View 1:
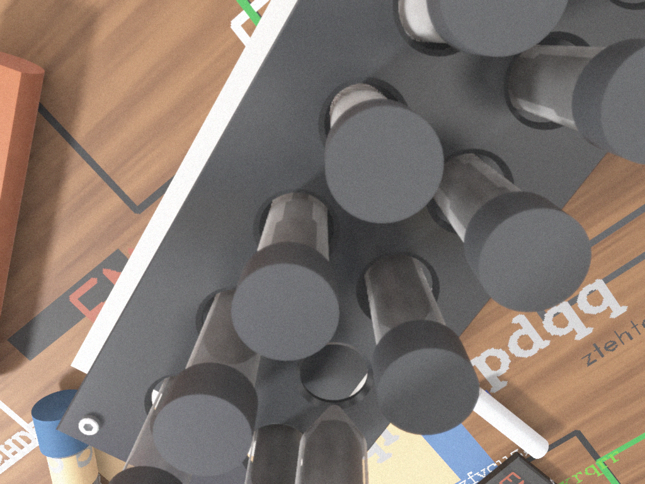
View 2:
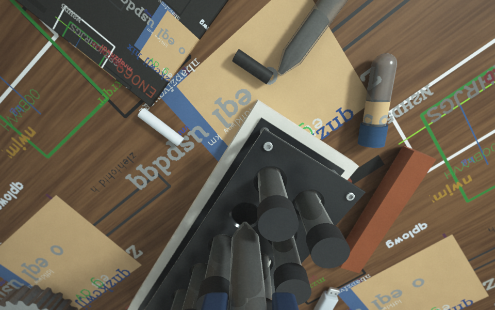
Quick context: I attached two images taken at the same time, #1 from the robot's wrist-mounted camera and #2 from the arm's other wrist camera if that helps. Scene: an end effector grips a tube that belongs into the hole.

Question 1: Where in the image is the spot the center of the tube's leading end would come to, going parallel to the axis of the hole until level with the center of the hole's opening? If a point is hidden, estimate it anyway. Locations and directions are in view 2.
[245, 213]
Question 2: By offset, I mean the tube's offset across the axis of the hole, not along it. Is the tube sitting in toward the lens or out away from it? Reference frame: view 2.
in
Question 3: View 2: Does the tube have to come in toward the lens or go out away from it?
out
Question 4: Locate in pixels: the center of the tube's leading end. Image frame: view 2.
[244, 224]
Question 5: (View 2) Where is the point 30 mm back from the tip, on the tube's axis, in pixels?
[246, 281]
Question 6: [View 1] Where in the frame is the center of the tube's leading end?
[334, 411]
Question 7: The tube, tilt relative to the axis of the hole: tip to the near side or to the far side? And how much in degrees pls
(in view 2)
near side, 0.8 degrees
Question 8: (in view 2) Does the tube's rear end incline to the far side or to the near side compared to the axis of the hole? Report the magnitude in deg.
far side, 0.8 degrees
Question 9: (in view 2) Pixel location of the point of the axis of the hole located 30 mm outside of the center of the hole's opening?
[243, 263]
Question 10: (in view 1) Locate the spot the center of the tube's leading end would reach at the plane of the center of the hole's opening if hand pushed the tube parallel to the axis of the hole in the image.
[333, 383]
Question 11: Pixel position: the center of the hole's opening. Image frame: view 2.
[245, 215]
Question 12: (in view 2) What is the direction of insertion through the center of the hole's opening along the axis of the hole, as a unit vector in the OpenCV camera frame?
[0.00, -0.34, 0.94]
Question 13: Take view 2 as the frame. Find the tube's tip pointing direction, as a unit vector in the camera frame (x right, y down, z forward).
[-0.04, -0.36, 0.93]
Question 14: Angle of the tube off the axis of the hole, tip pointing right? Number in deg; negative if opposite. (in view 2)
-2.4
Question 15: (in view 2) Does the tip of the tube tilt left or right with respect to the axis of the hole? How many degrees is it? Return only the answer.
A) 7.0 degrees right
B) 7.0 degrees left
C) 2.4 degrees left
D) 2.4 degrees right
C
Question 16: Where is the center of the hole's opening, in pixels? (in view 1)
[334, 376]
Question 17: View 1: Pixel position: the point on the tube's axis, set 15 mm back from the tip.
[332, 468]
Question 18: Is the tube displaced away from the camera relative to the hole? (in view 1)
Yes
